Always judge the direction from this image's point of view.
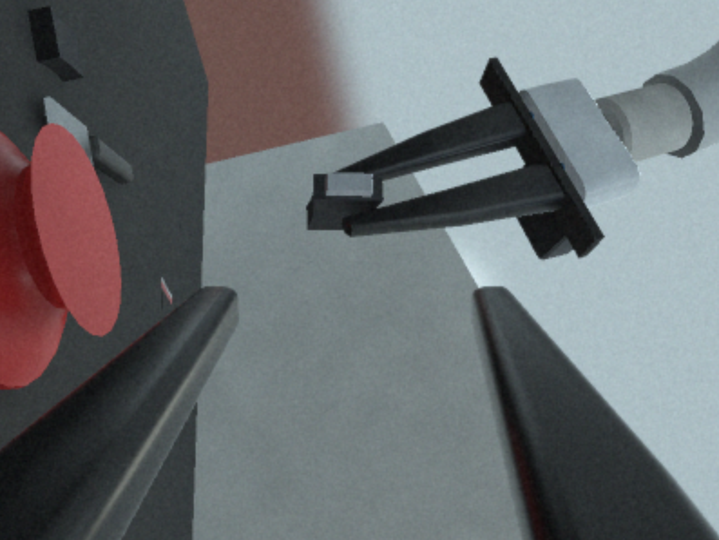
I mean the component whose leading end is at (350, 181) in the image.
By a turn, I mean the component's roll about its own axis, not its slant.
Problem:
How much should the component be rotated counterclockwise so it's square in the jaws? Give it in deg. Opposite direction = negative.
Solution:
17
